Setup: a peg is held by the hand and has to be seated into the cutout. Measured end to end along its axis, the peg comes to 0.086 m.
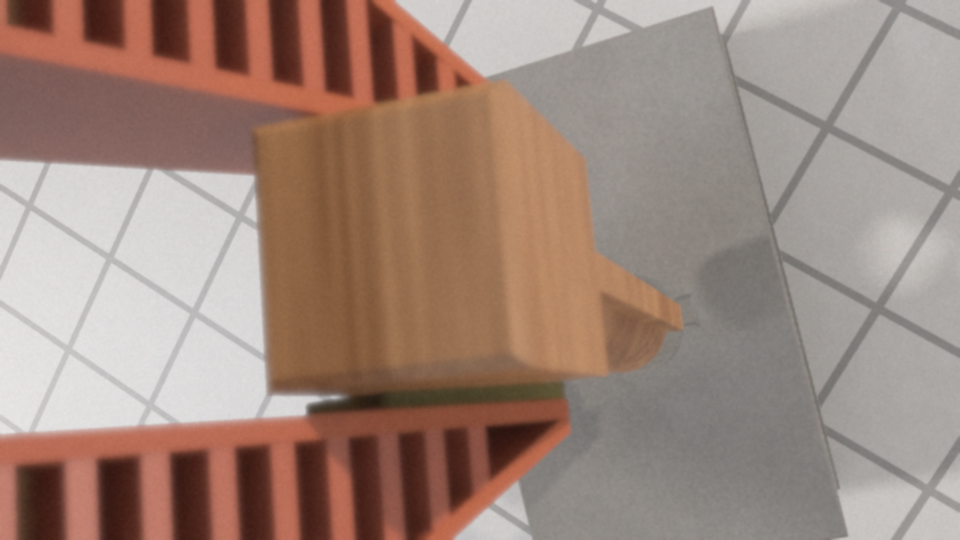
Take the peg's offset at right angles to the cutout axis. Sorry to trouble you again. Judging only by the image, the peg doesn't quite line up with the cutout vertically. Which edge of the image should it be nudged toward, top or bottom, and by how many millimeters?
Bottom, 1.4 mm

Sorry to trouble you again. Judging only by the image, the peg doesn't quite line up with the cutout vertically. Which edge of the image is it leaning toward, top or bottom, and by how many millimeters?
Top, 1.4 mm

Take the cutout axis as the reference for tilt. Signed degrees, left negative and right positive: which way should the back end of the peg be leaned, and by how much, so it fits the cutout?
+2°

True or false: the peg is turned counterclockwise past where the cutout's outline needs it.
False

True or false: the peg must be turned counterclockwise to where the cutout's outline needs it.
True

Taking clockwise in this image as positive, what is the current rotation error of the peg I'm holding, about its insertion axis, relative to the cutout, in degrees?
+6°

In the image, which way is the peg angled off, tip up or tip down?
Tip down

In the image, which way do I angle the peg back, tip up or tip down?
Tip up

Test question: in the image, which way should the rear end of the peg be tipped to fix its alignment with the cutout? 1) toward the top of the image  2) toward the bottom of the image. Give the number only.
2
